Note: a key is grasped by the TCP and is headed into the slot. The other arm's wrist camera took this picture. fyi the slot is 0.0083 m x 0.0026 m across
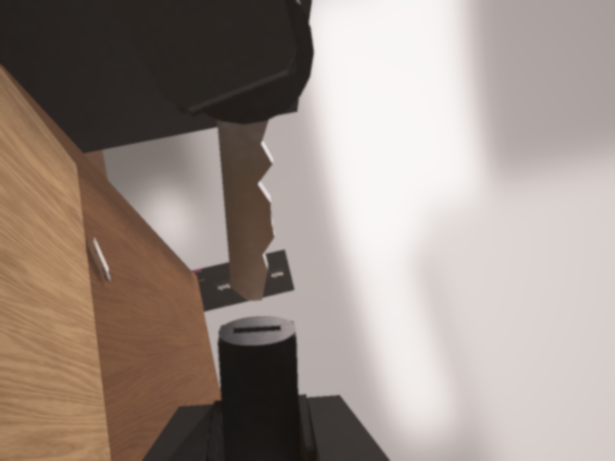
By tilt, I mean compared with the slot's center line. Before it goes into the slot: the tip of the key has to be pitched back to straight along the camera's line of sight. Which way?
Toward the lens

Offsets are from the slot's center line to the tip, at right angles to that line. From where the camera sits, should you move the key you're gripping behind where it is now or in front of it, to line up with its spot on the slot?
Behind

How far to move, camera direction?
2.3 mm away from the camera.
